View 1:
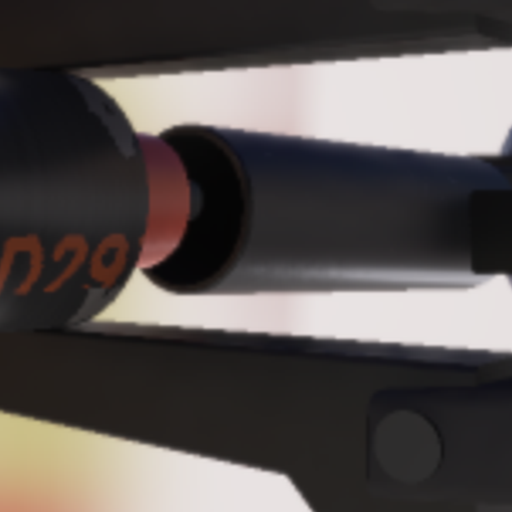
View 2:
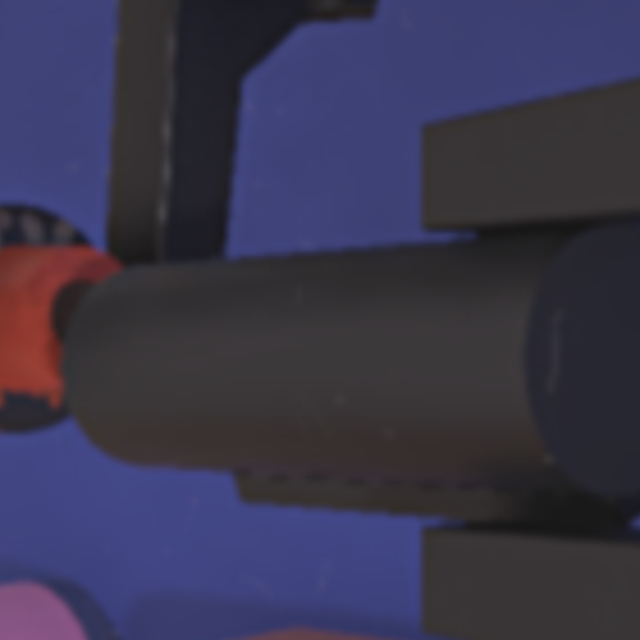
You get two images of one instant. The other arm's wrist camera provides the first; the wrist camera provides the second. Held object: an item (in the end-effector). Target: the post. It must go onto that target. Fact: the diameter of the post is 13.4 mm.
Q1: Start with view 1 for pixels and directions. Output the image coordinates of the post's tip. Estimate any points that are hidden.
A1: (185, 200)

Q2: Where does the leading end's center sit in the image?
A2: (182, 209)

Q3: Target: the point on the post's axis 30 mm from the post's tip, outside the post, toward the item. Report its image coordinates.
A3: (364, 200)

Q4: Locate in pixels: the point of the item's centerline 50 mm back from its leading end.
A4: (444, 221)

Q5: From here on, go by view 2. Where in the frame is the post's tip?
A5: (124, 313)

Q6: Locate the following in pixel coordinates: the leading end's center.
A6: (149, 366)

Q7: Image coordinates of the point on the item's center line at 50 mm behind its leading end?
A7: (584, 361)

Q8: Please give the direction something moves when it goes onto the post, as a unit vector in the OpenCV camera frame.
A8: [-0.73, 0.01, 0.68]

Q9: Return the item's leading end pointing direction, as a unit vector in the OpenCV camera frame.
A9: [-0.71, 0.01, 0.70]

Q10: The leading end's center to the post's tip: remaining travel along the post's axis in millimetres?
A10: 5.0 mm

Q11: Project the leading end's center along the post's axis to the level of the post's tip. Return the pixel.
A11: (115, 367)

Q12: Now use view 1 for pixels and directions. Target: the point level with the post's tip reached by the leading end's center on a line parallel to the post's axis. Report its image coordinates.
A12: (148, 209)

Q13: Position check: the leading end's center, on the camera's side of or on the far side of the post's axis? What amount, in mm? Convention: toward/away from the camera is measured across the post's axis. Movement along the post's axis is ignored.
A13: far side, 4.5 mm

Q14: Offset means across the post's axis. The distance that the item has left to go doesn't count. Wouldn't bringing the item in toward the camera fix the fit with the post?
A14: Yes

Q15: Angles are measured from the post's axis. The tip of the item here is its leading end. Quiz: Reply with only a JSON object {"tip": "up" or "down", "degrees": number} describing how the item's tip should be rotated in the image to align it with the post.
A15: {"tip": "down", "degrees": 2.1}

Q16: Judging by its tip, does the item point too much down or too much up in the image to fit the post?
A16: up
